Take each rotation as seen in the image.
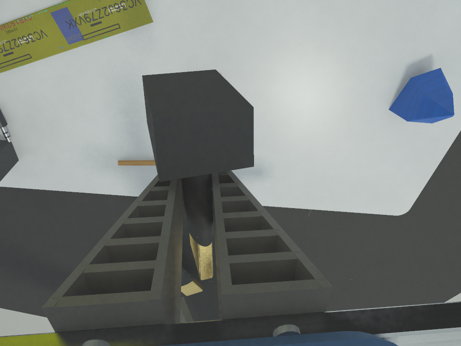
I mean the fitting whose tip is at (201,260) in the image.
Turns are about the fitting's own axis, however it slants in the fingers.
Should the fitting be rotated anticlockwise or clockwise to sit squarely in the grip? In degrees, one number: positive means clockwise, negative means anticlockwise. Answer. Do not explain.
12

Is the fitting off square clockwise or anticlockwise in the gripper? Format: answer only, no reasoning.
anticlockwise
